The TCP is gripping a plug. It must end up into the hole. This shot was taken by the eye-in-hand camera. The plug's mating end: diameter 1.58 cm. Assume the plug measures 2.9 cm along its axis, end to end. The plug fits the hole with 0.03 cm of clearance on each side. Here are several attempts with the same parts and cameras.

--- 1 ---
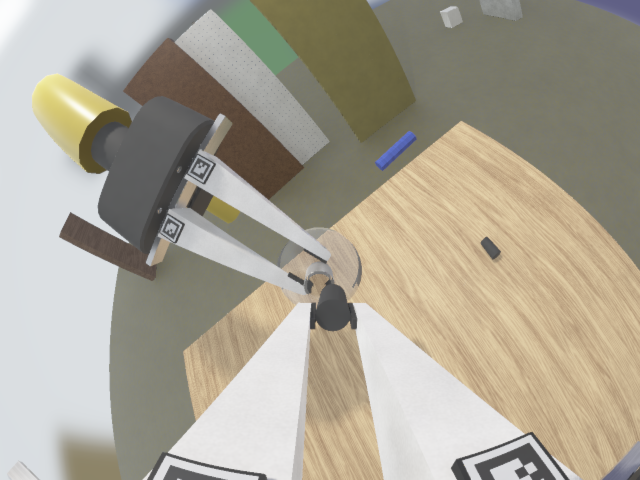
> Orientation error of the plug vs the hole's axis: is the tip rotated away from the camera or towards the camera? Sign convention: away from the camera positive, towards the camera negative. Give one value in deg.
0
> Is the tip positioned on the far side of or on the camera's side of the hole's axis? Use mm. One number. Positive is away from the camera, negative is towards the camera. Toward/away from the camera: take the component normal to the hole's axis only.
0.7
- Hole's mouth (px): (319, 285)

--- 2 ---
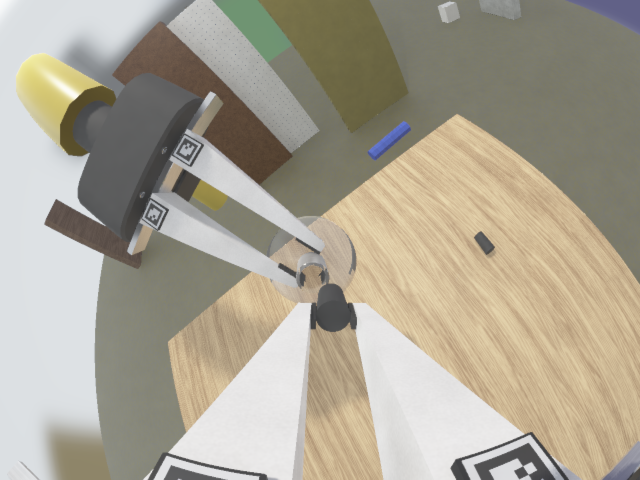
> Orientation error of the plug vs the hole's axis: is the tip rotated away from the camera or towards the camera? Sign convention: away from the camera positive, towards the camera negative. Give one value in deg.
1
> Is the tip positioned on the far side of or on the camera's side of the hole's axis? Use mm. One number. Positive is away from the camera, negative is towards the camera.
8.5
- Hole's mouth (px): (312, 278)

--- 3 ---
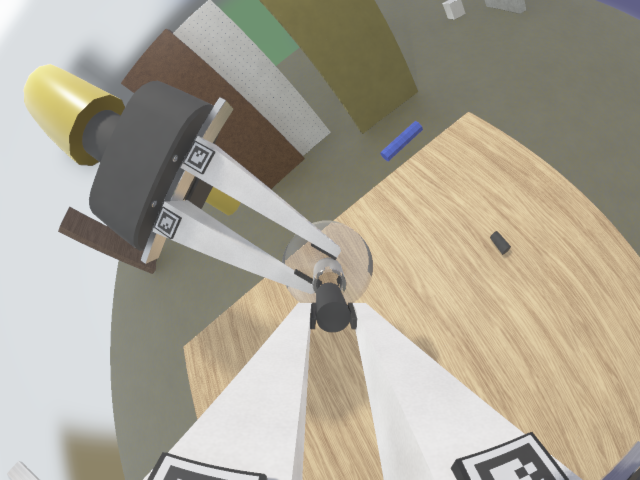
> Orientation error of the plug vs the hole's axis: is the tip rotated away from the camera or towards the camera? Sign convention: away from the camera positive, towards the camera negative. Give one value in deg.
-3
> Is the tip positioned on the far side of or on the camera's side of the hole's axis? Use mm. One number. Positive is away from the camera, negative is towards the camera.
3.1
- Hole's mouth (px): (329, 284)

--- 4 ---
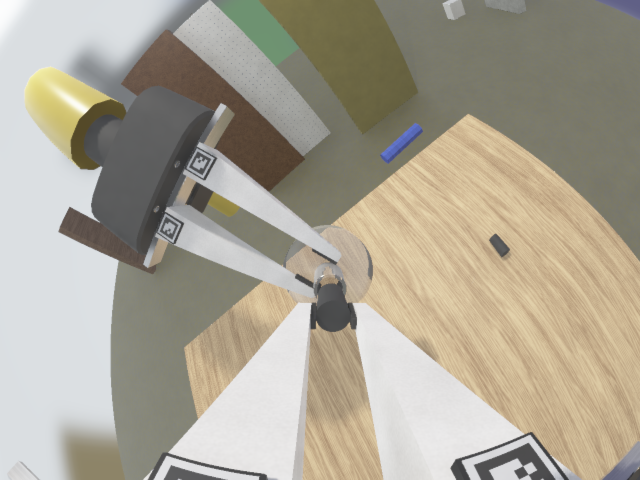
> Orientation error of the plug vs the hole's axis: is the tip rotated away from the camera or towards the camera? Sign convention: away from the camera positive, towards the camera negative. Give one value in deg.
0
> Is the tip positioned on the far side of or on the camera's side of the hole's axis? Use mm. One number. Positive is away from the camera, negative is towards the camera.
0.0
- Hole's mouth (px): (330, 289)

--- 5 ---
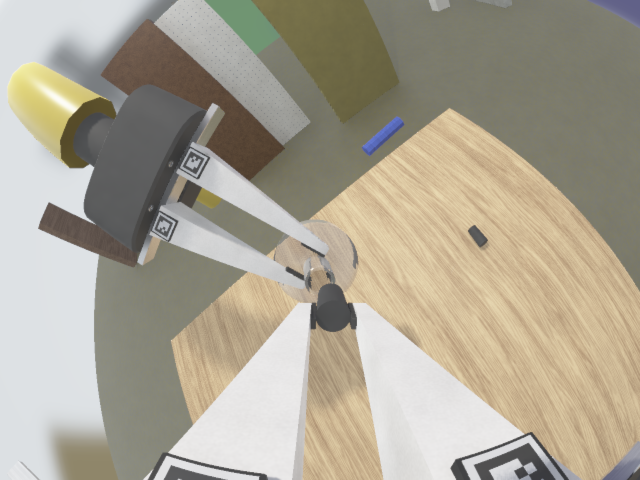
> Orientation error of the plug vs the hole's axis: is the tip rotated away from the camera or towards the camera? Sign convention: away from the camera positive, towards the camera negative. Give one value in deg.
4
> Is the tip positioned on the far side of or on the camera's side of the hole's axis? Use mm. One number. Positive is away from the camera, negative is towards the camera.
1.3
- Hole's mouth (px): (320, 281)

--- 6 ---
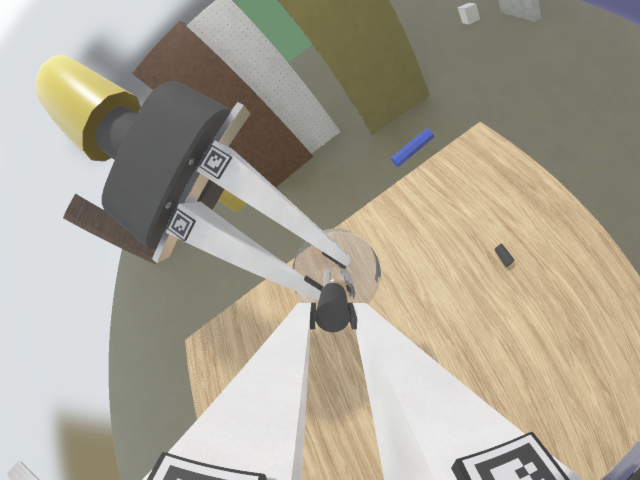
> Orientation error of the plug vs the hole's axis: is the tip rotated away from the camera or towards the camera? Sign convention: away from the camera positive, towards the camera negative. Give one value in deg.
-1
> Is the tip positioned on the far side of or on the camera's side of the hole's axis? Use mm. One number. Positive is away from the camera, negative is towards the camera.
-4.4
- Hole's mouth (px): (339, 294)

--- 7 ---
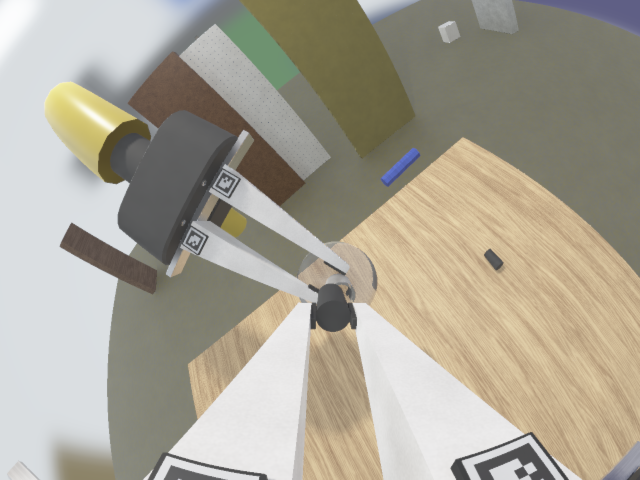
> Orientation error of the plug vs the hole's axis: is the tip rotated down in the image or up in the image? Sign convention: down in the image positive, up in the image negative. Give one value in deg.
-5
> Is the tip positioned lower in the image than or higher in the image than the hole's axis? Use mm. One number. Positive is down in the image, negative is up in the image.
-8.6
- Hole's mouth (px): (341, 296)

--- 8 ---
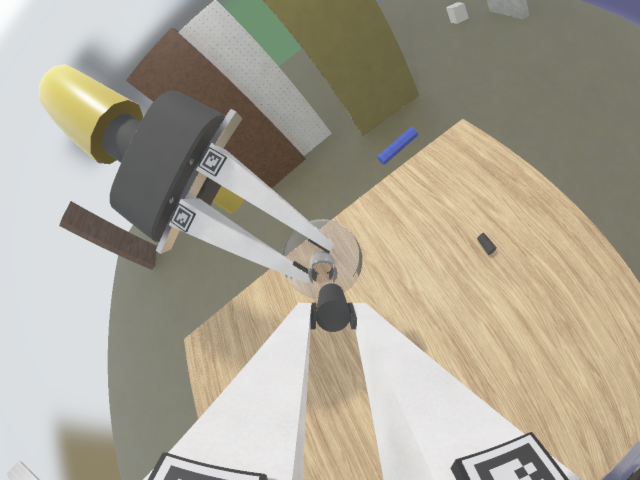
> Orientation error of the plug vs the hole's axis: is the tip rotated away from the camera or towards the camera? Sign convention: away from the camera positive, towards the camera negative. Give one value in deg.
0
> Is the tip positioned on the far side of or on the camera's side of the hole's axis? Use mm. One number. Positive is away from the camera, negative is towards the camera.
3.4
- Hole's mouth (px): (322, 273)
